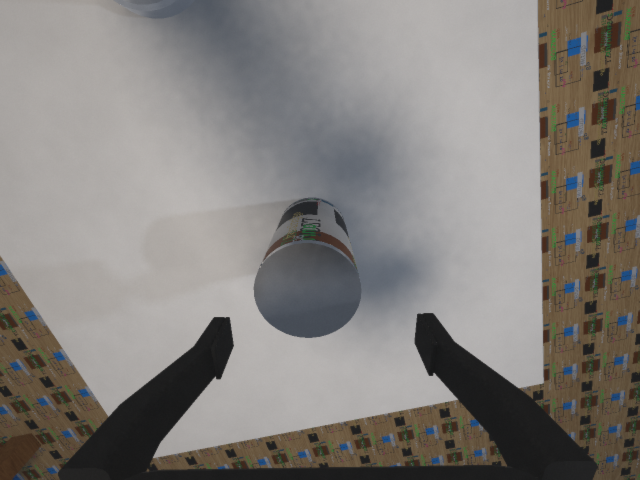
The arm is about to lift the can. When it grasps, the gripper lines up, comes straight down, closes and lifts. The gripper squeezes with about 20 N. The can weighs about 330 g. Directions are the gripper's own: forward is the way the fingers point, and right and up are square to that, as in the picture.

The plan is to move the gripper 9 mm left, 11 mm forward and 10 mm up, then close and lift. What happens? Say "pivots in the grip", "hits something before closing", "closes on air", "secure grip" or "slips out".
closes on air

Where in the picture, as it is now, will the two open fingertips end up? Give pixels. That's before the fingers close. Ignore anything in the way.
(220, 304) and (395, 301)
